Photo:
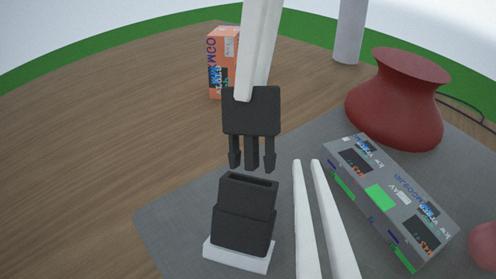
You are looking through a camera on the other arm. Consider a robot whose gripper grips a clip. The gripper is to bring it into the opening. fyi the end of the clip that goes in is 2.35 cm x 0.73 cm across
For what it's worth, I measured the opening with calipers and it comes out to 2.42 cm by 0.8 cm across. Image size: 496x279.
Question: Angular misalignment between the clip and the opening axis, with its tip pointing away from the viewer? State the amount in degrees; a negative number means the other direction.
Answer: 0
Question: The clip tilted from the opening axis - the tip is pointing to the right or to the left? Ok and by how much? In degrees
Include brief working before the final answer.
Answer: Tip at (252, 169)
30 mm back along its center line: (250, 107)
If it were straight, that would be at (261, 108)
The difference has a component of 10.9 px to the left
At about 2.15 px/mm, that's 10.9 / 2.15 = 5.1 mm
Its rear end leans asin(5.1 / 30) = 10° that way, so its tip points to the right
=> right, 10°
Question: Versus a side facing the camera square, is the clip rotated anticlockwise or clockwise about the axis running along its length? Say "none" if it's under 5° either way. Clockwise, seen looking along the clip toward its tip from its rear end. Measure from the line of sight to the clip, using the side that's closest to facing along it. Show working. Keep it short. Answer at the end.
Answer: Across its tip, its midline runs from (233, 166) to (272, 171)
Square to the camera, that would run from (230, 169) to (273, 168)
So it's rolled about 25° clockwise
=> clockwise
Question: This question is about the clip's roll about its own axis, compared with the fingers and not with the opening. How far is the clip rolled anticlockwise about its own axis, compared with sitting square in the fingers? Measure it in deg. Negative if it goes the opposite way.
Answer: -1
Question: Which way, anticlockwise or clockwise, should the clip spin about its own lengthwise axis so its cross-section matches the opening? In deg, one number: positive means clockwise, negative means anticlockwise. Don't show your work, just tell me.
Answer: -10
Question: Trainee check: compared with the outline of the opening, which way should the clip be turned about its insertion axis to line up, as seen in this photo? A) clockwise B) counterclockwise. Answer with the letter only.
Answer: B
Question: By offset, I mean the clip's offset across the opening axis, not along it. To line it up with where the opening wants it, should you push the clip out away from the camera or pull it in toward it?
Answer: Push out
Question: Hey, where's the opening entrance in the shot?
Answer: (250, 180)
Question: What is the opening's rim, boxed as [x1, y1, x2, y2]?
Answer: [226, 173, 272, 187]
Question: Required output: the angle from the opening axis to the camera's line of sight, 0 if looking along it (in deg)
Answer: 69°
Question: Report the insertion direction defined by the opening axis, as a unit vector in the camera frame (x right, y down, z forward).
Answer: [-0.15, 0.96, 0.22]
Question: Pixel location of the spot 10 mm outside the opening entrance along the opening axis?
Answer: (252, 162)
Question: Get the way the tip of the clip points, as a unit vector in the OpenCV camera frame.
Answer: [0.02, 0.98, 0.22]
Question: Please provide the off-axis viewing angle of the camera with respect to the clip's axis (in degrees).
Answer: 72°
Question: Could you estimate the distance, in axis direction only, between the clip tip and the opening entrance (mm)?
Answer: 10.3 mm
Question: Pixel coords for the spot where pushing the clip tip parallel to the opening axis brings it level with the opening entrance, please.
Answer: (249, 188)
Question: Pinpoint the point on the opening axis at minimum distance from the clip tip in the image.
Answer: (252, 162)
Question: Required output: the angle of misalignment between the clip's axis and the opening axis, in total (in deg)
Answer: 10°
